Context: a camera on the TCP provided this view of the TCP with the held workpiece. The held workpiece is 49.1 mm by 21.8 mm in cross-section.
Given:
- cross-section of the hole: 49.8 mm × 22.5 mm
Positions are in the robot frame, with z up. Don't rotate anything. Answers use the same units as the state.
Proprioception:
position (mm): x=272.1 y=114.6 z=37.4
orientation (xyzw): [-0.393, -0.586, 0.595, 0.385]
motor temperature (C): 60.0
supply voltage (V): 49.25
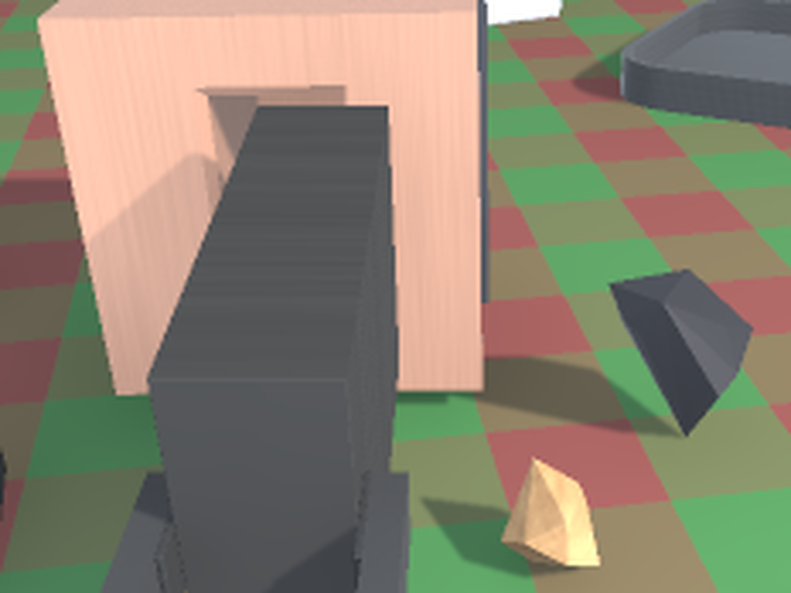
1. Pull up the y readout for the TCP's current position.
114.6
